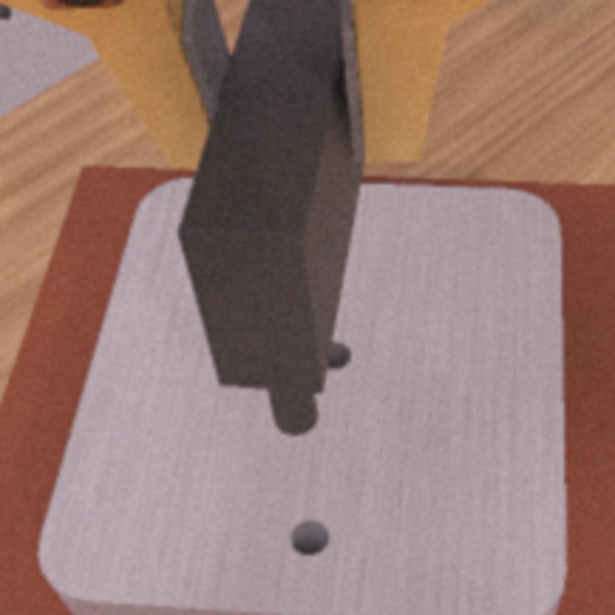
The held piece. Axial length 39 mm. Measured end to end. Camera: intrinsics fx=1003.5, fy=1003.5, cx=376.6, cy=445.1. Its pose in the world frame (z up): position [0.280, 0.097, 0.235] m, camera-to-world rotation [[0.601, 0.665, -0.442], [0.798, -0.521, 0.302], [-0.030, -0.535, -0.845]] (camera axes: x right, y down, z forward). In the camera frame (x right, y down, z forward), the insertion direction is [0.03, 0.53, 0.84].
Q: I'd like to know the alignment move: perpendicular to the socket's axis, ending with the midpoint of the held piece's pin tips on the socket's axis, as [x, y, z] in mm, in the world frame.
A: [1.1, -2.3, 0.0]

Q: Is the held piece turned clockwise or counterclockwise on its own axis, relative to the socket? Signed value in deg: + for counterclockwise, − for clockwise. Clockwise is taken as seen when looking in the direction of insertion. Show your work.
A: Across its leading end, its midline runs from (296, 314) to (336, 317)
Matched to the socket, that would run from (296, 314) to (336, 316)
So it's rolled about 2° clockwise
=> -2

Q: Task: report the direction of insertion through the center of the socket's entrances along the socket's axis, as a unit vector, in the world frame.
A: [0.00, 0.00, -1.00]

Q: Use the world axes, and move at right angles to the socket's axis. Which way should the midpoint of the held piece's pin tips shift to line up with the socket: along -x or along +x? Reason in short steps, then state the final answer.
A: Move right ≈ -1.5 mm, along [0.49, 0.87, 0.00]
Move farther from the camera ≈ -2.0 mm, along [-0.87, 0.49, 0.00]
x: -1.5 × 0.49 + -2.0 × -0.87 = 1.0 mm
=> +x

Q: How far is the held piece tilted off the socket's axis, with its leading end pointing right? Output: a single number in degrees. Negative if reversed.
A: 0

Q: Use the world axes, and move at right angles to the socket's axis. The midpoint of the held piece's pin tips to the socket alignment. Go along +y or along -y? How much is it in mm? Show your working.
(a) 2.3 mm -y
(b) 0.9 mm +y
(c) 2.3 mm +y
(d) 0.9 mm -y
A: Move right ≈ -1.5 mm, along [0.49, 0.87, 0.00]
Move farther from the camera ≈ -2.0 mm, along [-0.87, 0.49, 0.00]
y: -1.5 × 0.87 + -2.0 × 0.49 = -2.3 mm
=> a

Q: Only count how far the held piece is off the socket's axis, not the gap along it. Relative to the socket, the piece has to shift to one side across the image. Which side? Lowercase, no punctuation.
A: left

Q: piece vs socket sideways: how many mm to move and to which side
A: 1.5 mm, left

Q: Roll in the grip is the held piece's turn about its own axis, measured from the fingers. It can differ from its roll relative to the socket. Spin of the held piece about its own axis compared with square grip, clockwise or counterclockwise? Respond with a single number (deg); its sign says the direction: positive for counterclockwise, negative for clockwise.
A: -8

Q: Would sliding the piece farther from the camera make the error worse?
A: Yes

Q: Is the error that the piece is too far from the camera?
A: Yes

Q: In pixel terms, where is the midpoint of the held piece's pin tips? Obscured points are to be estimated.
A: (316, 315)

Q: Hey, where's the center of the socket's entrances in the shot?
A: (322, 441)

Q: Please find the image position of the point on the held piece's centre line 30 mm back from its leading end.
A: (293, 131)

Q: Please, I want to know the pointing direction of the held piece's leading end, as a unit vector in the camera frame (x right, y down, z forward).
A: [0.03, 0.53, 0.84]

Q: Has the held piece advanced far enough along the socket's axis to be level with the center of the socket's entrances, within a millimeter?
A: no

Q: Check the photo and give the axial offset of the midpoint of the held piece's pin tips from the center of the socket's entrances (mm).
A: 26.9 mm

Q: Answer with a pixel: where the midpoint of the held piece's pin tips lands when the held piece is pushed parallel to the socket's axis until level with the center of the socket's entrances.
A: (330, 429)

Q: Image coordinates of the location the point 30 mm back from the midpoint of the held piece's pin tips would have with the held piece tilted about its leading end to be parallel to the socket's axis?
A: (293, 131)
